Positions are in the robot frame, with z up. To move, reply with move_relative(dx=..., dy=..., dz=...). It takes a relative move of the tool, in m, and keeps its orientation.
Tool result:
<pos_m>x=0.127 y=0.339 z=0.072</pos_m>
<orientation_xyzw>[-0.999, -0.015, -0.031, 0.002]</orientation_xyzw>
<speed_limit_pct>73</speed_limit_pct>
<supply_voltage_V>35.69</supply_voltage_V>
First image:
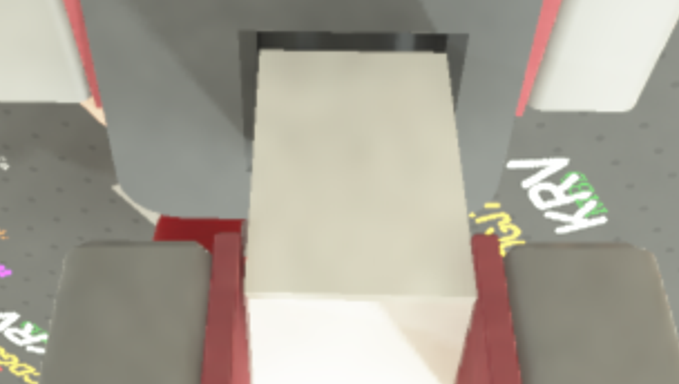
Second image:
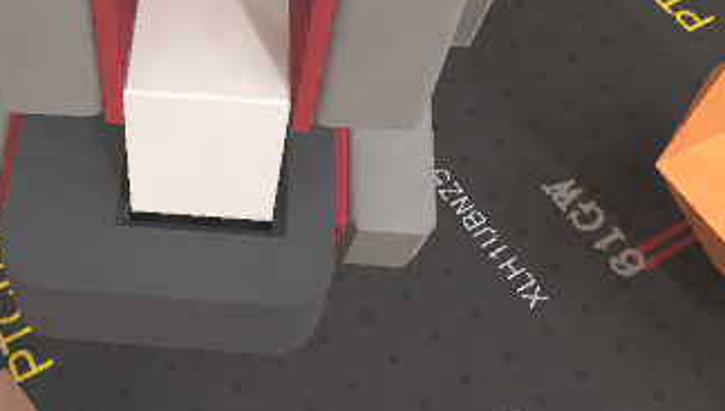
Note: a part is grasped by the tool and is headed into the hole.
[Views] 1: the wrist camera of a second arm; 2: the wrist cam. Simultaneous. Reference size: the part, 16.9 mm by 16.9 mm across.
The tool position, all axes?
x=0.127 y=0.339 z=0.072
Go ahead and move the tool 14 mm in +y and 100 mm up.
move_relative(dx=0.000, dy=0.014, dz=0.100)
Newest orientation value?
[-0.999, -0.015, -0.031, 0.002]
